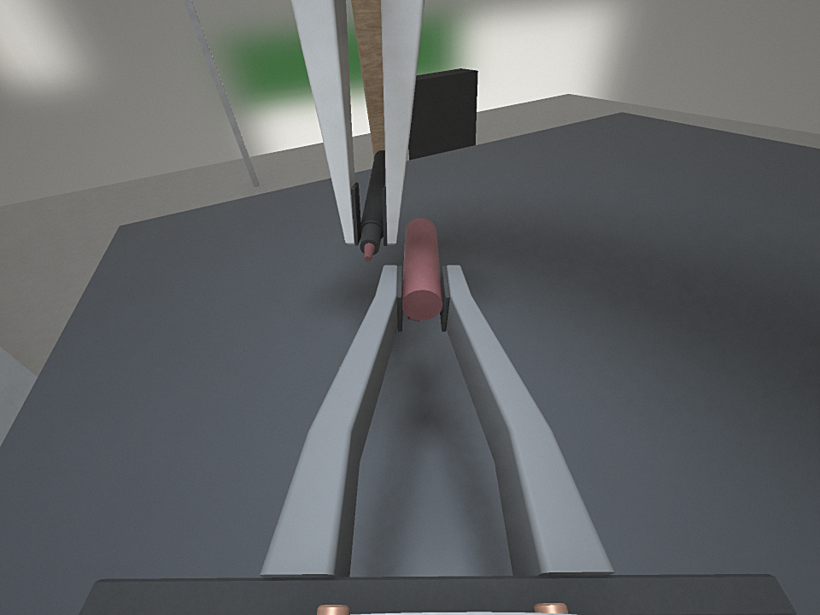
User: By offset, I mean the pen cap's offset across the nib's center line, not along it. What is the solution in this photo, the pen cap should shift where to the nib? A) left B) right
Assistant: A

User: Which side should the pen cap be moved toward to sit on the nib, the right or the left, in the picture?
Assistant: left

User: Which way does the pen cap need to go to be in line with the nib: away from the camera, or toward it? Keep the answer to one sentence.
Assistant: It needs to go away from the camera.

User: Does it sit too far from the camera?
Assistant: No.
